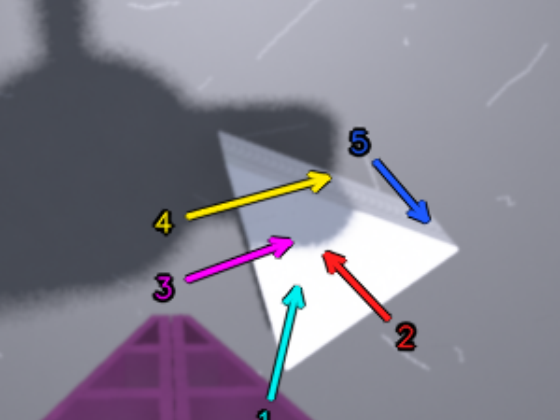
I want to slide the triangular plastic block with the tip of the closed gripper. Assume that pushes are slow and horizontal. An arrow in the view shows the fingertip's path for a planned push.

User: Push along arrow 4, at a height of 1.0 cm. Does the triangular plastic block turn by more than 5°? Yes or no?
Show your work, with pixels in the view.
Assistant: The push goes from (188, 216) to (327, 177).
In the view, it goes mostly right.
The center of mass is at (314, 243). Projected to the push's height, it's at (311, 236).
The push's line passes above the center of mass.
Pushing right, above the center of mass, turns it clockwise.
Answer: Yes
